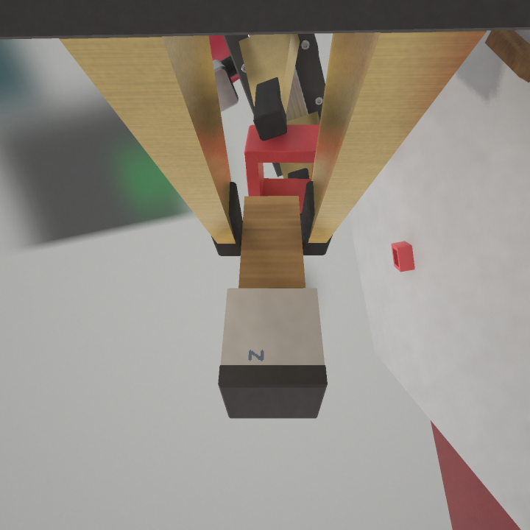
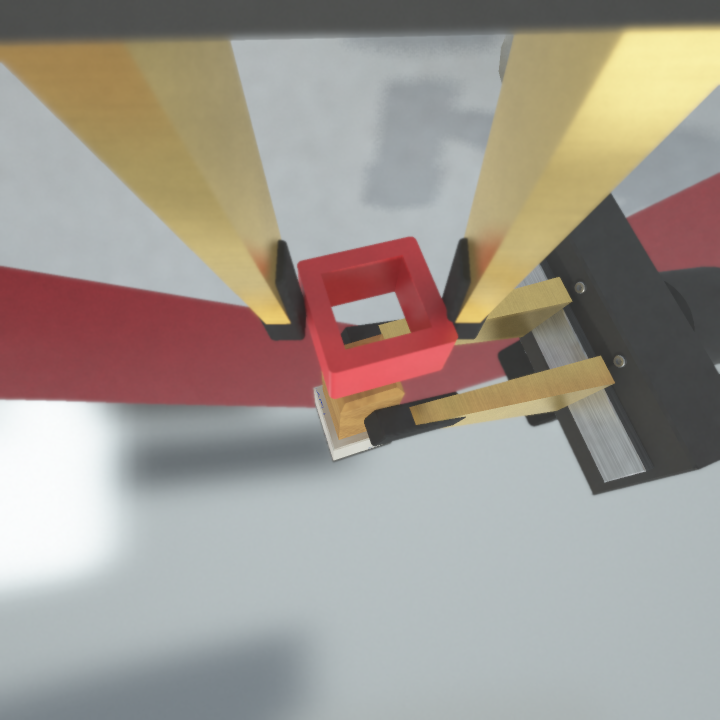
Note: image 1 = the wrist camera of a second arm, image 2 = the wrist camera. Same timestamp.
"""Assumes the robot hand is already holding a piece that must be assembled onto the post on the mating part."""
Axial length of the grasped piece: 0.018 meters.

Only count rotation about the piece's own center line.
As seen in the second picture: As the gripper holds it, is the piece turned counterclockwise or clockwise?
Counterclockwise
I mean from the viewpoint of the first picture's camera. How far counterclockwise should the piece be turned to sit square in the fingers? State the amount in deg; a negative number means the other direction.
18
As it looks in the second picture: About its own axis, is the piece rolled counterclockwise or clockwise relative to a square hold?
Counterclockwise
